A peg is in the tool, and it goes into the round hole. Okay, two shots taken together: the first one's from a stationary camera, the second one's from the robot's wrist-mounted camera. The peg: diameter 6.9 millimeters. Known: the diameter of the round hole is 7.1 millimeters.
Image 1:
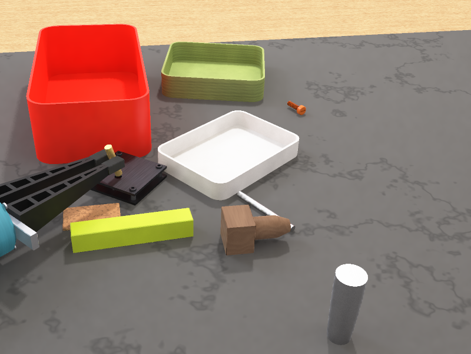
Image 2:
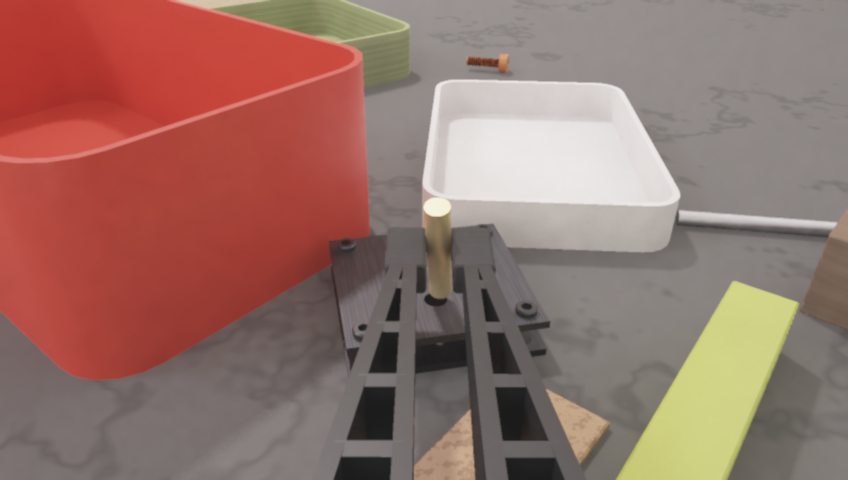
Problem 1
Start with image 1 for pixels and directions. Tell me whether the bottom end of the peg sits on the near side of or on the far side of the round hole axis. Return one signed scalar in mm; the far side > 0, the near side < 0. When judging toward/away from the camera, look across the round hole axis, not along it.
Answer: -1.1
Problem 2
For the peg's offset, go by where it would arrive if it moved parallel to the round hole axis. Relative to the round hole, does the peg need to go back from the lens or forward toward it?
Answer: Back from the lens, 1.1 mm.
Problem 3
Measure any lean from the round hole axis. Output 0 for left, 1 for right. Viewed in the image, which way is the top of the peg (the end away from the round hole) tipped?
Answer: 0
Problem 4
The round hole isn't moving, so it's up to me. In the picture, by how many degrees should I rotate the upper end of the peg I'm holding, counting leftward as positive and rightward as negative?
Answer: -13.0°
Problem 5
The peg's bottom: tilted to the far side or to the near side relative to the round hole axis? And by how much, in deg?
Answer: Far side, 7.4 degrees
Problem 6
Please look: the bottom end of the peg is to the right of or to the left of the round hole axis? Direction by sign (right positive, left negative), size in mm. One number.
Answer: 0.9
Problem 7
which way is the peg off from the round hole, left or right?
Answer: right
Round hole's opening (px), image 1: (118, 176)
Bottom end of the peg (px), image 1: (118, 173)
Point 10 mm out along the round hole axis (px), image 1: (117, 167)
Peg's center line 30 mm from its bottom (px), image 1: (109, 150)
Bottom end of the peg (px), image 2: (440, 289)
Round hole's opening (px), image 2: (435, 299)
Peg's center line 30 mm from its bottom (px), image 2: (437, 218)
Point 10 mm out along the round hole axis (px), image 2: (436, 272)
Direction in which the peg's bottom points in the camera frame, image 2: [0.04, 0.68, 0.73]
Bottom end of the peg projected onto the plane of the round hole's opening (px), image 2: (440, 299)
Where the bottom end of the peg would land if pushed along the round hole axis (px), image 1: (119, 177)
